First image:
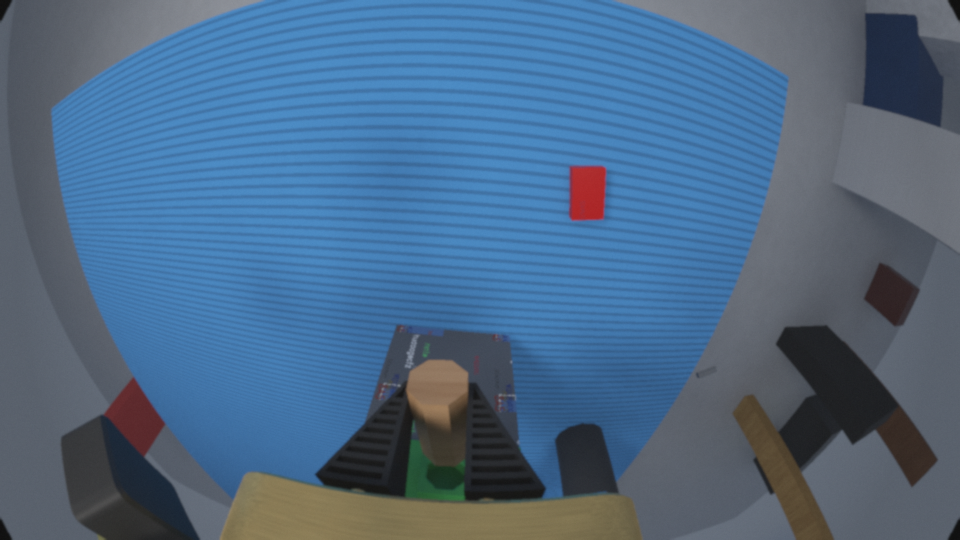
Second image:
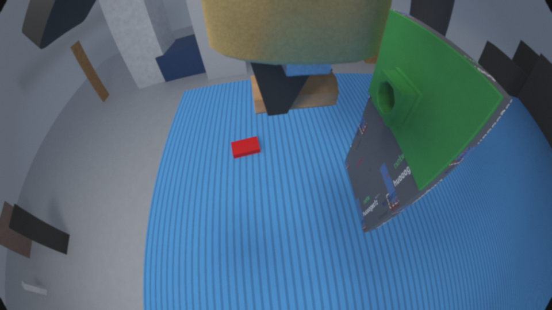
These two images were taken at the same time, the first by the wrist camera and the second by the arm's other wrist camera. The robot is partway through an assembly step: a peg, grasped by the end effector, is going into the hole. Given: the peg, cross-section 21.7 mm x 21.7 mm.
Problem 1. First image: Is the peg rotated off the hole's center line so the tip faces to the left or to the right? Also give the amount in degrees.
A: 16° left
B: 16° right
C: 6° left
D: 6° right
D

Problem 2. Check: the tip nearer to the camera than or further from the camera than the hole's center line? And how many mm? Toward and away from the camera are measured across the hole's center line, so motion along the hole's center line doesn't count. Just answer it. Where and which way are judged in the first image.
Nearer, 8 mm

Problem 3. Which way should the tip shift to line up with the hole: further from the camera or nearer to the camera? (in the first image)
Further

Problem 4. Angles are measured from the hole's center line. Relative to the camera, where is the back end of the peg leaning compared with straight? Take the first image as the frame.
Toward the camera

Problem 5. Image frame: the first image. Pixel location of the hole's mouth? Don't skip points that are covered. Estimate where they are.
(446, 472)

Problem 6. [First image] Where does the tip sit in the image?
(446, 445)

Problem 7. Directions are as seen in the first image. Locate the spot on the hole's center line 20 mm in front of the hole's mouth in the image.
(446, 455)

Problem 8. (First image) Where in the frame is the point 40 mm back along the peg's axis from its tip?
(439, 394)

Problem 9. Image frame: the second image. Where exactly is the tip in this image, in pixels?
(330, 88)

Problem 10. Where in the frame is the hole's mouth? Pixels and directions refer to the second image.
(384, 97)

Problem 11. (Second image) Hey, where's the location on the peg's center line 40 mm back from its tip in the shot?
(266, 93)

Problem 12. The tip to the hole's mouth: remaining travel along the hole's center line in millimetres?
44 mm

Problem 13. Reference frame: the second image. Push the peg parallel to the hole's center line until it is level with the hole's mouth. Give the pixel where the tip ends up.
(388, 88)

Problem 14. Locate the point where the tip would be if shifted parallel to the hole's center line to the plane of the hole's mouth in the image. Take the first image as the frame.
(444, 484)

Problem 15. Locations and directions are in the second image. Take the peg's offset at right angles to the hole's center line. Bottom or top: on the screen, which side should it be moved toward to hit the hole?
bottom

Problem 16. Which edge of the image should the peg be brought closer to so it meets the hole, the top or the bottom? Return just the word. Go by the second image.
bottom
